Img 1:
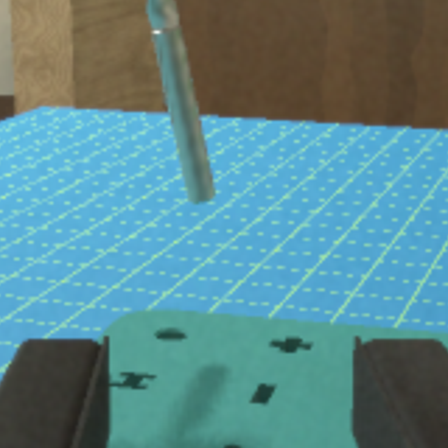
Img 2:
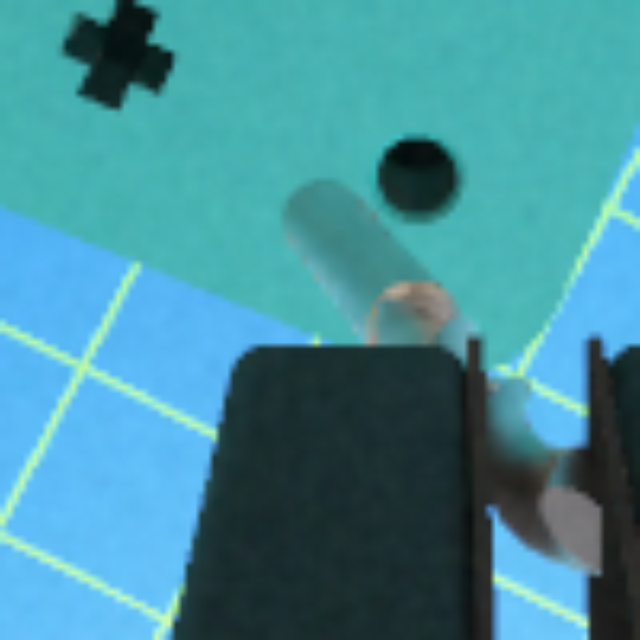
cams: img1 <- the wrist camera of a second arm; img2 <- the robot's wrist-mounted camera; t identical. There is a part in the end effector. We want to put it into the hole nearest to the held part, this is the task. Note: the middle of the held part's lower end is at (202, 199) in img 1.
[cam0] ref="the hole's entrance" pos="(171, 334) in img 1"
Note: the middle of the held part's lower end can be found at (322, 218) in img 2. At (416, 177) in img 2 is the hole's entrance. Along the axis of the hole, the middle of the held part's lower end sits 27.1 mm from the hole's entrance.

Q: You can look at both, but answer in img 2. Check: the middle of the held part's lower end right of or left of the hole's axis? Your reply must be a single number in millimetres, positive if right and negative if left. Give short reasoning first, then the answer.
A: Leading end at (322, 218), hole at (416, 177)
Gap along the axis ≈ 27.1 mm
Pushed straight in, it lands at (335, 143)
Its miss has a component of 81.2 px left
Scale that way ≈ 13.85 px/mm
Offset = 81.2 / 13.85 = 5.9 mm
Answer: -5.9
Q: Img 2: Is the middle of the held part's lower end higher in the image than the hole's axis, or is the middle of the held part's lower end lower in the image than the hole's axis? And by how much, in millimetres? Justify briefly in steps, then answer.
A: Leading end at (322, 218), hole at (416, 177)
Gap along the axis ≈ 27.1 mm
Pushed straight in, it lands at (335, 143)
Its miss has a component of 34.6 px up in the image
Scale that way ≈ 13.61 px/mm
Offset = 34.6 / 13.61 = 2.5 mm
Answer: Higher, 2.5 mm
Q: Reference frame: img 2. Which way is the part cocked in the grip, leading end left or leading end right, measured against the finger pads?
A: Left
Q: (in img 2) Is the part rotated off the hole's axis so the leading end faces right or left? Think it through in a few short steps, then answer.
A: Leading end at (322, 218)
50 mm back along its center line: (482, 407)
If it were straight, that would be at (286, 420)
The difference has a component of 195.4 px right
At about 20.05 px/mm, that's 195.4 / 20.05 = 9.7 mm
Its tail end leans asin(9.7 / 50) = 11° that way, so its leading end points left
Answer: Left
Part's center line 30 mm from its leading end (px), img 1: (168, 40)
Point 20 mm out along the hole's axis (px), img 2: (414, 234)
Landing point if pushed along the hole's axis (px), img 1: (203, 337)
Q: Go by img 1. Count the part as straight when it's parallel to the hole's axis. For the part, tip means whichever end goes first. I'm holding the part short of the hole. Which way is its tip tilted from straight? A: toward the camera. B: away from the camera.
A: B
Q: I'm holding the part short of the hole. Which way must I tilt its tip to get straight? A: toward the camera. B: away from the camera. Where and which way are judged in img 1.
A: A
